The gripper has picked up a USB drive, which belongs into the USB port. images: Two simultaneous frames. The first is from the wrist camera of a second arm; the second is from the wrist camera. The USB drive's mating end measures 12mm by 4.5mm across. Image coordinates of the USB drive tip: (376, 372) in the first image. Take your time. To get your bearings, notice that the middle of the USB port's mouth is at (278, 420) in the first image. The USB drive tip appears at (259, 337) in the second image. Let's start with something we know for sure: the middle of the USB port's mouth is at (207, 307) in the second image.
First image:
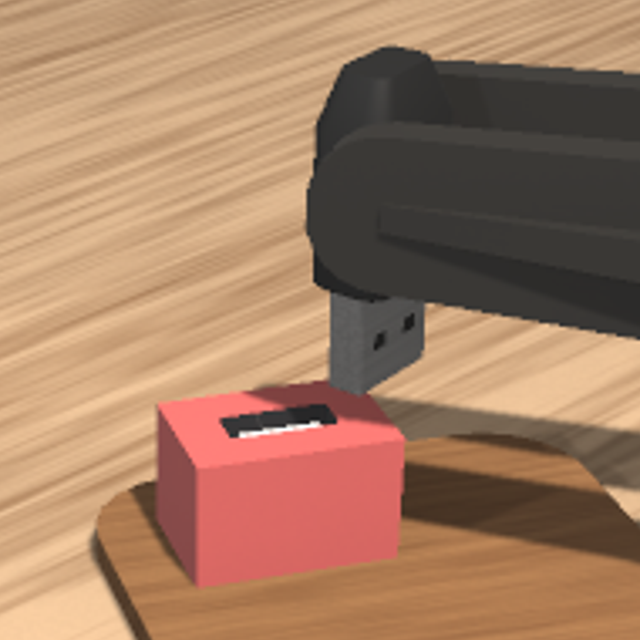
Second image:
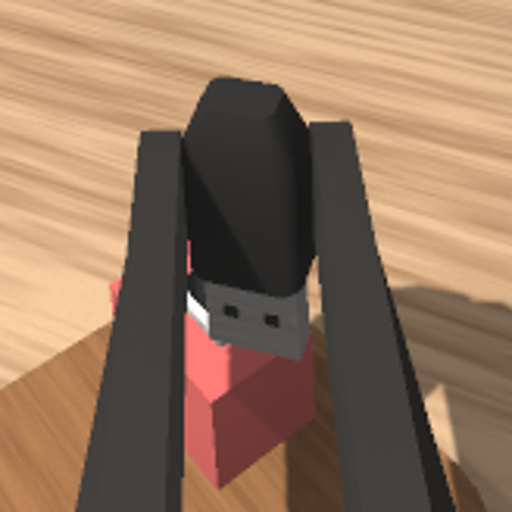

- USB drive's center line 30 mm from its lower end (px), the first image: (384, 116)
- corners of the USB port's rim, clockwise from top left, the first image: (217, 418), (325, 402), (340, 423), (231, 439)
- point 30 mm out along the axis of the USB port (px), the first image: (286, 168)
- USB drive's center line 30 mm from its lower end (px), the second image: (244, 139)
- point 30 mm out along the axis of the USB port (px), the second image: (193, 123)
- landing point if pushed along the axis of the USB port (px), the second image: (261, 362)
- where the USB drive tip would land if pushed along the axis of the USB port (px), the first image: (374, 406)
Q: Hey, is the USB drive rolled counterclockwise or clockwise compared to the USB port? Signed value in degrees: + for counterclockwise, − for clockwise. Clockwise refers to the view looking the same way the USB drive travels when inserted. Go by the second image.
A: +33
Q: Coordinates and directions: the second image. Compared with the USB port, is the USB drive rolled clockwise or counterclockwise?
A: counterclockwise
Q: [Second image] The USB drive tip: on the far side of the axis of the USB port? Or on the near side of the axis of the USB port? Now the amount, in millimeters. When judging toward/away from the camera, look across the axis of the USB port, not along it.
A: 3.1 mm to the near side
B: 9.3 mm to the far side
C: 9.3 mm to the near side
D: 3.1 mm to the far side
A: C
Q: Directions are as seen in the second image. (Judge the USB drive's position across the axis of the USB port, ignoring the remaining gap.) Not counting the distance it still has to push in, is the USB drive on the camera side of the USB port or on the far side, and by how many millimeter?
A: On the camera side, 9.3 mm.
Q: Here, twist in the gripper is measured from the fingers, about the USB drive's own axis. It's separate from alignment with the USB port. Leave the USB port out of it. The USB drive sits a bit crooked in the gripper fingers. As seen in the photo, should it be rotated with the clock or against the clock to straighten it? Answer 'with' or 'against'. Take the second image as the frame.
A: against
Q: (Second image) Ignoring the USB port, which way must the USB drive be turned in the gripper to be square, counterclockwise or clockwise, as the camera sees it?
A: It must be turned counterclockwise in the gripper.
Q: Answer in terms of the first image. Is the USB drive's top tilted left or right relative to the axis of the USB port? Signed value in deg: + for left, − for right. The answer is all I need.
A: +1
